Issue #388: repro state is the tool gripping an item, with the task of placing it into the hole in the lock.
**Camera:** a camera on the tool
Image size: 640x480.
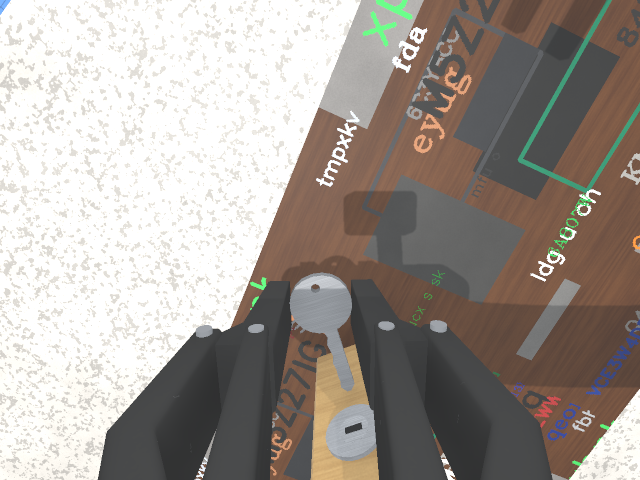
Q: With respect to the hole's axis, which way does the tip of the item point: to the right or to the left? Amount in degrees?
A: left, 5°

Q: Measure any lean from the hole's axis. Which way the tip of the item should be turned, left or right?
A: It should be turned to the right.

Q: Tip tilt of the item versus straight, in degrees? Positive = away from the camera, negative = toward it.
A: +3°

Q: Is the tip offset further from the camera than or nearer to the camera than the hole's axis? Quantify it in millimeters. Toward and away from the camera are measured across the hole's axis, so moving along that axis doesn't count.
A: further, 22.4 mm
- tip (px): (349, 388)
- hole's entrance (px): (353, 428)
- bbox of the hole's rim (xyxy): [344, 422, 362, 434]
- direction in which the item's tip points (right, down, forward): [0.29, 0.93, 0.23]
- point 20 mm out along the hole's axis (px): (335, 388)
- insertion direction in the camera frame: [0.38, 0.90, 0.20]
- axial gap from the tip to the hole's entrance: 0.3 mm
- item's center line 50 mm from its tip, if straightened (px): (308, 299)
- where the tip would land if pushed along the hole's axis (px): (349, 389)
